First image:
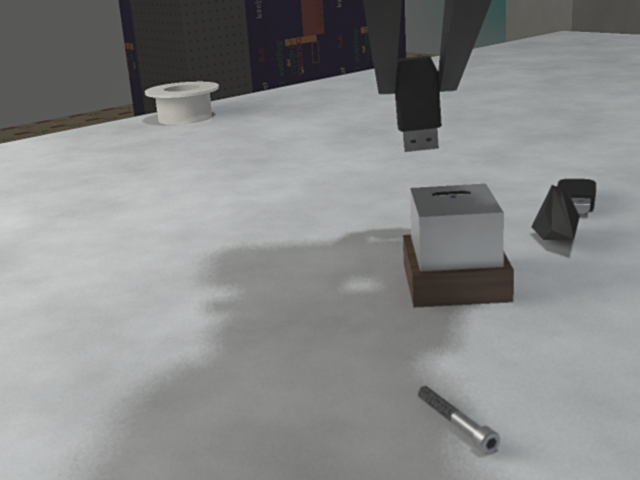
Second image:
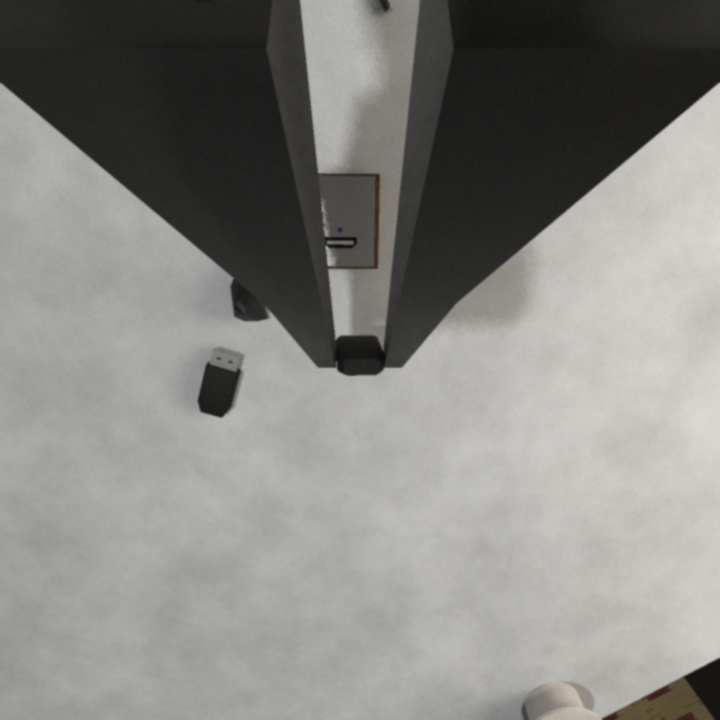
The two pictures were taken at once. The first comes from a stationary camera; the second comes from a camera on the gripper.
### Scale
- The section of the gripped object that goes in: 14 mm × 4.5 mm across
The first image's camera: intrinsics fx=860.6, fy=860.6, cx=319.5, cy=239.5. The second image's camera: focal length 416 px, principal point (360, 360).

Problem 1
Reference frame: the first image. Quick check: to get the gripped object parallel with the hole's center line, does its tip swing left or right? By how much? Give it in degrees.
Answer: Left, 3°
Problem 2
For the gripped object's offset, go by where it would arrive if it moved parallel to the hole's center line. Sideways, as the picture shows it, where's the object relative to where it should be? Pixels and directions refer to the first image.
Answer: Too far left
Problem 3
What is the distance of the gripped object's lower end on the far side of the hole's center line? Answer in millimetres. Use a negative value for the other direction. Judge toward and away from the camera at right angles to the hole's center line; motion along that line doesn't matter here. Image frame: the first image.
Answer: 39.5
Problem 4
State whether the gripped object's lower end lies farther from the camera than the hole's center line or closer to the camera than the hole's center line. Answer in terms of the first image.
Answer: Farther
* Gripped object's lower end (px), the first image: (421, 149)
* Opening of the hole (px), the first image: (451, 193)
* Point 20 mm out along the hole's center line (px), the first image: (450, 139)
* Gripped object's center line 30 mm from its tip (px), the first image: (415, 76)
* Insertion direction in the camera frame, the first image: [0.06, 0.94, 0.34]
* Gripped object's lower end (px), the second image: (356, 339)
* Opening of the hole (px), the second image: (340, 242)
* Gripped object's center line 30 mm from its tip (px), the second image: (360, 361)
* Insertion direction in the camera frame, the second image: [-0.02, -0.31, 0.95]
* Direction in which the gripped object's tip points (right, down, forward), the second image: [-0.06, -0.31, 0.95]
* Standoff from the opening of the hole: 6.9 mm
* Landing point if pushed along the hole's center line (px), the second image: (356, 335)
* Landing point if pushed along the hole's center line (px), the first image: (421, 165)
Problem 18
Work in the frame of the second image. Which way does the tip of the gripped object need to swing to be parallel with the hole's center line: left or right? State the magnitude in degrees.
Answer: Right, 3°
